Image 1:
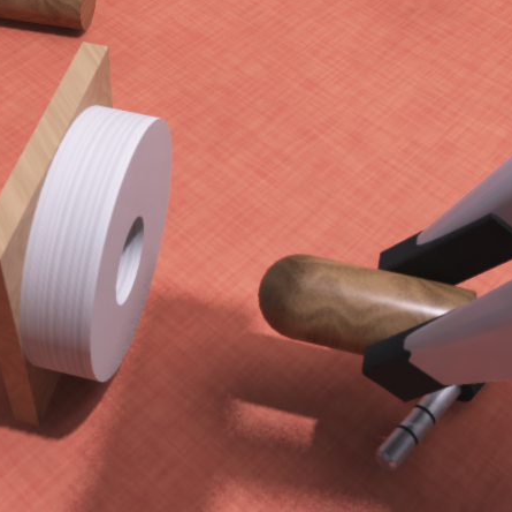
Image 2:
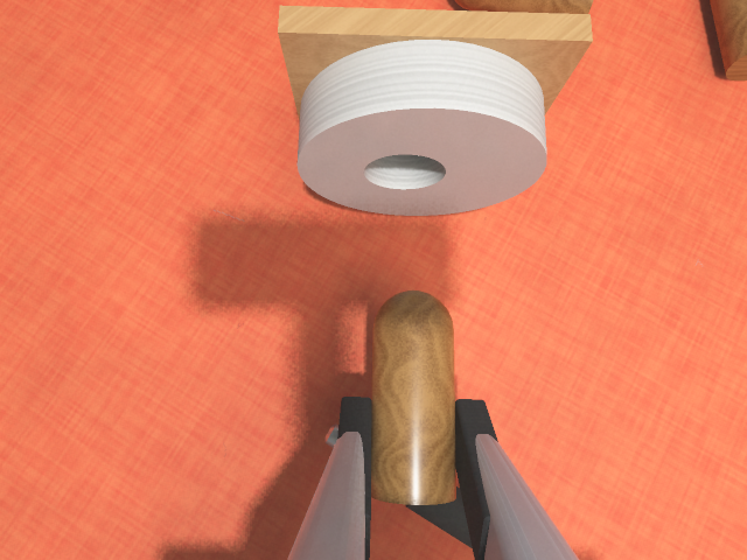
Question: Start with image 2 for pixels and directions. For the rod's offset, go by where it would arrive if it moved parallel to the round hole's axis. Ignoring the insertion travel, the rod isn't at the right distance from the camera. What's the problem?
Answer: It's too far from the camera.
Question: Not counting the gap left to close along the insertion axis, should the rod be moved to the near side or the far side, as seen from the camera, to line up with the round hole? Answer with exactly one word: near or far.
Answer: near
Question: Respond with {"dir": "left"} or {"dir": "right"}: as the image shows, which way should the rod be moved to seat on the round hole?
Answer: {"dir": "left"}
